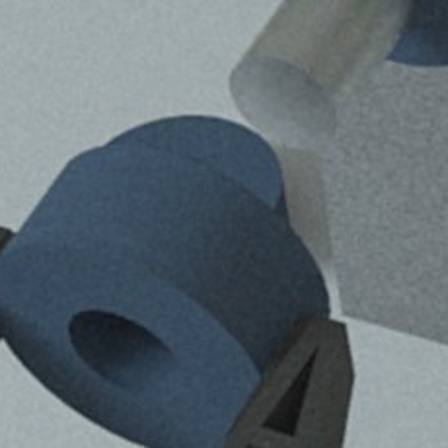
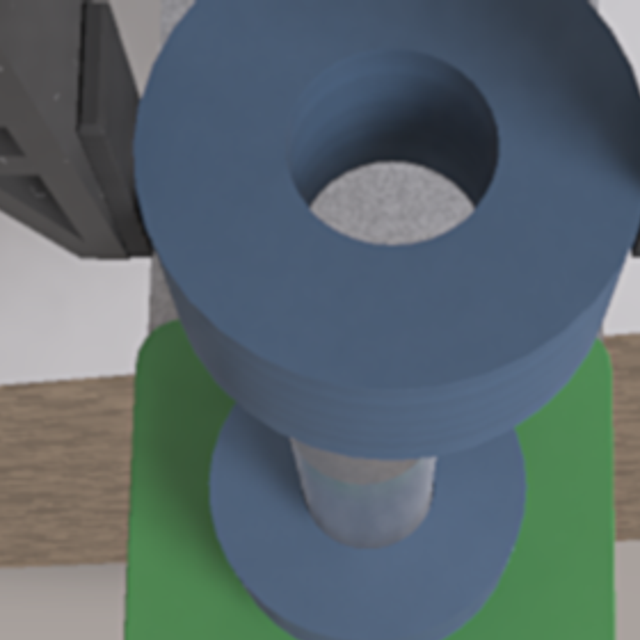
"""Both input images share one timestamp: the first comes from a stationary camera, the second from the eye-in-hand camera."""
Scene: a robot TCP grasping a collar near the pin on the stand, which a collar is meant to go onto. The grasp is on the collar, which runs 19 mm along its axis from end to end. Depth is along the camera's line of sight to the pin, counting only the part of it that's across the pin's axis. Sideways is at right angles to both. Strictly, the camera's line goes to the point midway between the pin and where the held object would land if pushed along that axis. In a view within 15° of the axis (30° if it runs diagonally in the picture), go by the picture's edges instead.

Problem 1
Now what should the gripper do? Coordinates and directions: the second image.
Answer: Tilt the collar's back end 2.5 degrees nearer to the camera, pivoting on its leading end. Move the collar 3.5 mm to the left and 8.4 mm nearer to the camera. Then push it straight on.
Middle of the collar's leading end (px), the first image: [192, 255]
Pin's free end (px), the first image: [282, 103]
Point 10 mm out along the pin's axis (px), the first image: [250, 149]
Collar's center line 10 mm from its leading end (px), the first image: [157, 308]
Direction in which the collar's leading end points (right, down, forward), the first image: [0.39, -0.69, 0.61]
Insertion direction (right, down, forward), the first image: [0.40, -0.66, 0.64]
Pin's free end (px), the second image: [362, 409]
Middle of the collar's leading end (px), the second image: [392, 247]
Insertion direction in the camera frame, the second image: [0.00, 0.16, 0.99]
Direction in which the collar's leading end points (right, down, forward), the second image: [0.00, 0.20, 0.98]
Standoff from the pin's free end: 23.8 mm
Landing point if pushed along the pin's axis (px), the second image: [392, 335]
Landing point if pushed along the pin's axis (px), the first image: [270, 141]
